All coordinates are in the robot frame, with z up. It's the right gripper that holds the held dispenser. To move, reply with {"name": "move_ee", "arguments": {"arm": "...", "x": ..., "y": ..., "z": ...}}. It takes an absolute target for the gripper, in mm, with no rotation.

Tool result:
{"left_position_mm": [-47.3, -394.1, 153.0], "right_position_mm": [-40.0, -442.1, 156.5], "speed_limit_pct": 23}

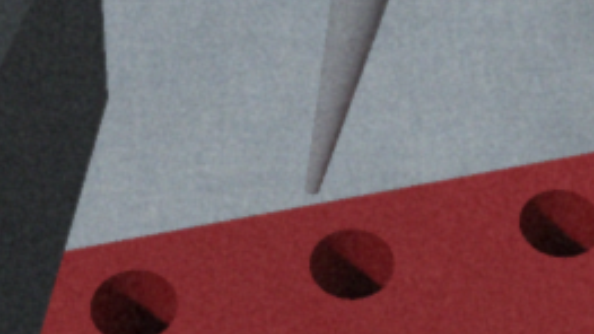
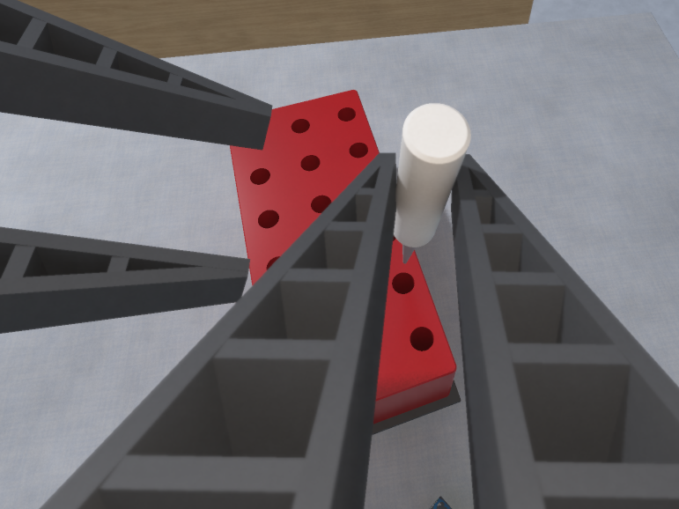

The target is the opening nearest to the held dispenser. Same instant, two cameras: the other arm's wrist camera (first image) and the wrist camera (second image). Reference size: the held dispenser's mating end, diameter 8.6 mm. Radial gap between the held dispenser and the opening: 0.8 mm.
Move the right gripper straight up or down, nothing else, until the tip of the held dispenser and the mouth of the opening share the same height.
{"name": "move_ee", "arguments": {"arm": "right", "x": -40.0, "y": -442.1, "z": 143.6}}

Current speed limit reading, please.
23%

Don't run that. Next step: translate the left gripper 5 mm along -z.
{"name": "move_ee", "arguments": {"arm": "left", "x": -47.3, "y": -394.1, "z": 148.0}}
